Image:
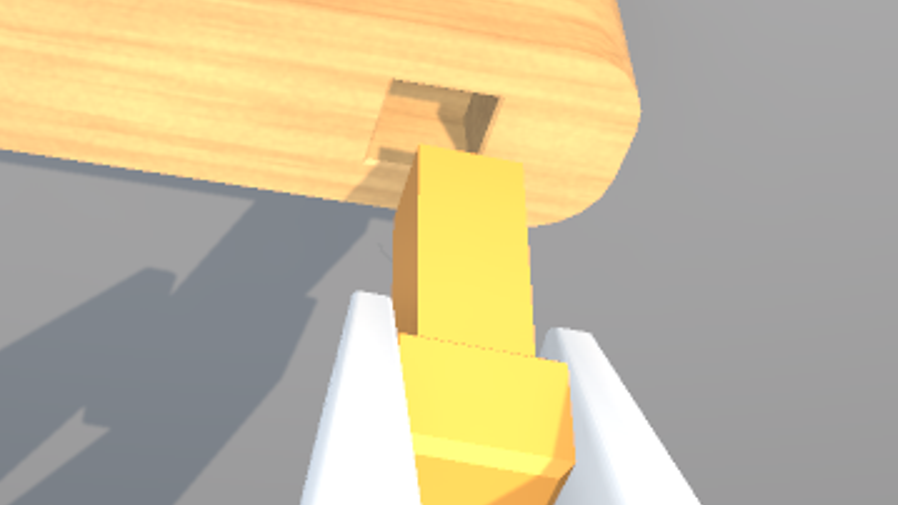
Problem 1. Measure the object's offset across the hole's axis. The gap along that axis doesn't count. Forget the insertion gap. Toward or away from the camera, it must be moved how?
Toward the camera
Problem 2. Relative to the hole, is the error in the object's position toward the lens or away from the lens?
Away from the lens
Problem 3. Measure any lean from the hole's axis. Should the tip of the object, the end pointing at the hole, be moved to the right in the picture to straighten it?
No
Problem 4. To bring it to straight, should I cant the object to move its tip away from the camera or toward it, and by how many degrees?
Tip toward the camera, 2°
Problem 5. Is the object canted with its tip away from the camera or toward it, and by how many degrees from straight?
Tip away from the camera, 2°
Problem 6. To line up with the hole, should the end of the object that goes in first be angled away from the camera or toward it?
toward
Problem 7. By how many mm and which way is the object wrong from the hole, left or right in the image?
1.8 mm right
